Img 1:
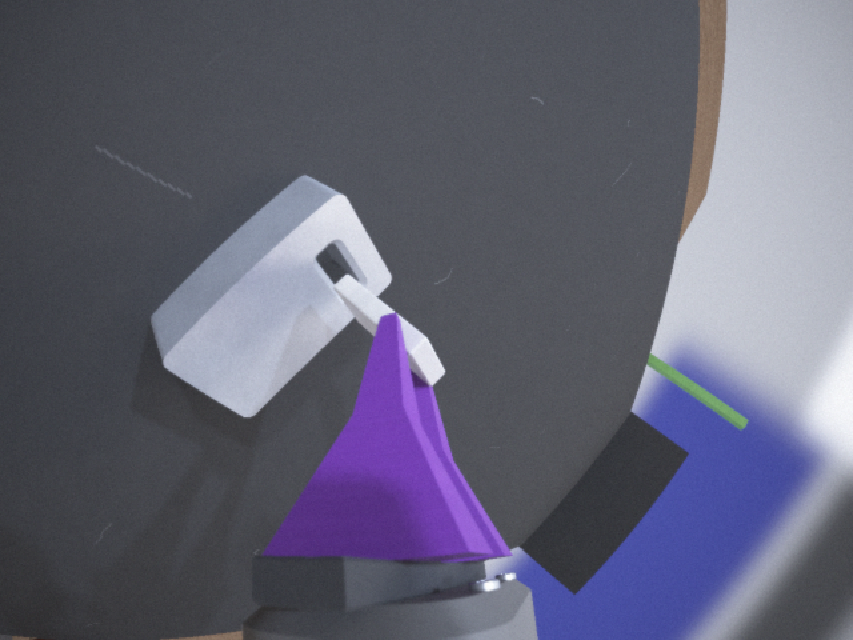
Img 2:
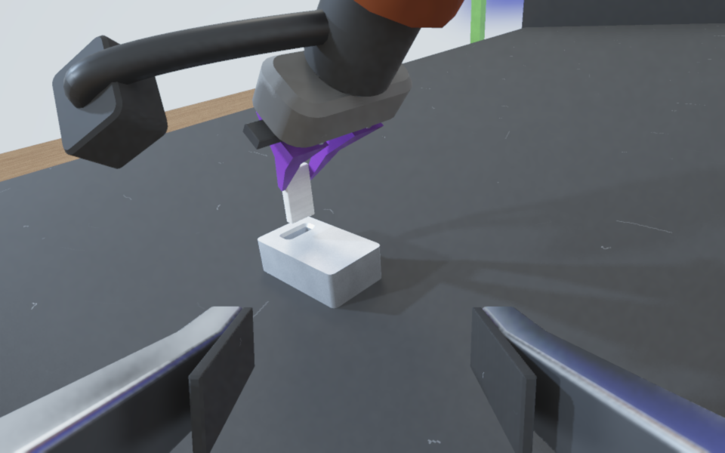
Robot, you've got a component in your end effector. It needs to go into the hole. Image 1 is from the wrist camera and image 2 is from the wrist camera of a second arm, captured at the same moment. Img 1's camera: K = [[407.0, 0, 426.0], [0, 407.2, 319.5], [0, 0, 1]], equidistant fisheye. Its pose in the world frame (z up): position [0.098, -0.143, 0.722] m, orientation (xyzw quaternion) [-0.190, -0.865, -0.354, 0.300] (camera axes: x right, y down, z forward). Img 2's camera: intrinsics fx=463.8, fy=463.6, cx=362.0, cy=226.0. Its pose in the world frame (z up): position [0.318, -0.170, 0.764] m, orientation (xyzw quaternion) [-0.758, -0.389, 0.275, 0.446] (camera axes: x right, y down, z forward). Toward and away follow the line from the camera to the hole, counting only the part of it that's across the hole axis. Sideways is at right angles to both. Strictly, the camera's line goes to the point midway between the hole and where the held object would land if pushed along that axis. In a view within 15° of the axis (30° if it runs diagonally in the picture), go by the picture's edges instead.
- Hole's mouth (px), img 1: [341, 273]
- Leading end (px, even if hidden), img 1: [352, 298]
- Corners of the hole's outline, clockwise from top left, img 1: [317, 260], [336, 243], [363, 284], [346, 300]
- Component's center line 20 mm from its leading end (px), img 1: [392, 333]
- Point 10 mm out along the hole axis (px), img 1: [358, 287]
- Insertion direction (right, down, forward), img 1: [-0.65, -0.50, 0.57]
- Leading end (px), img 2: [301, 218]
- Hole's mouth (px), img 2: [297, 231]
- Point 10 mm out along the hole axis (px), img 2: [295, 217]
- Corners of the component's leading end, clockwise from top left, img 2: [287, 221], [309, 212], [314, 214], [292, 224]
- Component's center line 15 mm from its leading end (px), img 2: [298, 196]
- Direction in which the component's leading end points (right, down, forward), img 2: [0.07, 0.89, 0.45]
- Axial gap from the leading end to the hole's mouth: 9.9 mm
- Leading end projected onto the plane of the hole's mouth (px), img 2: [303, 231]
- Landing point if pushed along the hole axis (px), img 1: [336, 284]
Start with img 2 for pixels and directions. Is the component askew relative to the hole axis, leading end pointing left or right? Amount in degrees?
0°
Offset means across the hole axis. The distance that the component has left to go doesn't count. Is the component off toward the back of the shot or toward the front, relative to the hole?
Toward the front
